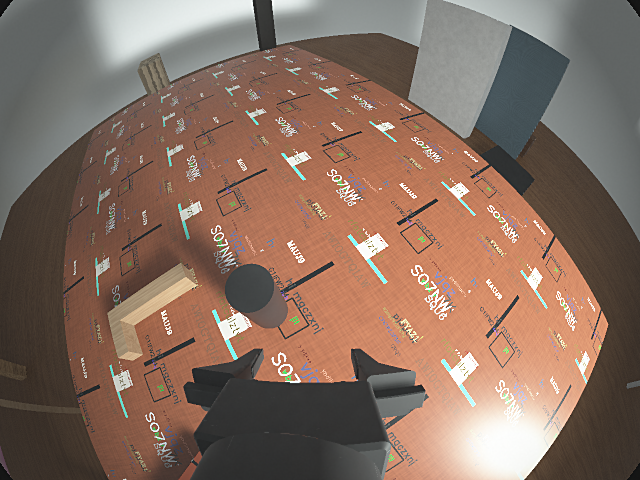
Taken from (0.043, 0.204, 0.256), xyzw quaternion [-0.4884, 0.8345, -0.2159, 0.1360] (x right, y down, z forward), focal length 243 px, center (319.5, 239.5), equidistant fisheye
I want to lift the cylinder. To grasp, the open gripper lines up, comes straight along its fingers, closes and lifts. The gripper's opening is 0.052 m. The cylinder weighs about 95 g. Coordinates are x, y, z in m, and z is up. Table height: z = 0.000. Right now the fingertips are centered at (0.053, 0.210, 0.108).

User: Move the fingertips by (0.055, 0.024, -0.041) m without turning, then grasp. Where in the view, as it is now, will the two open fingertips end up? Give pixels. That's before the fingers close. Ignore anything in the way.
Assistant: (222, 308) and (283, 310)

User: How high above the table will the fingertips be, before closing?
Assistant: 0.068 m

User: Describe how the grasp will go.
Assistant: It slips out as the fingers close.
